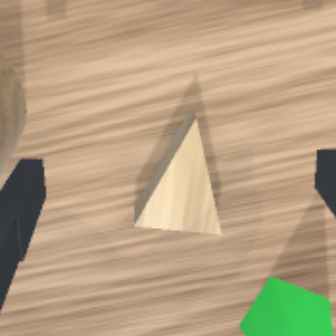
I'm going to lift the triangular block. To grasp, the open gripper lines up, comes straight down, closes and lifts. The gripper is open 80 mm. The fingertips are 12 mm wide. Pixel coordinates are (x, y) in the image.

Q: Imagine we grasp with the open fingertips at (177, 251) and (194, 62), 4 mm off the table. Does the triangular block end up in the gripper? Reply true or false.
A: true
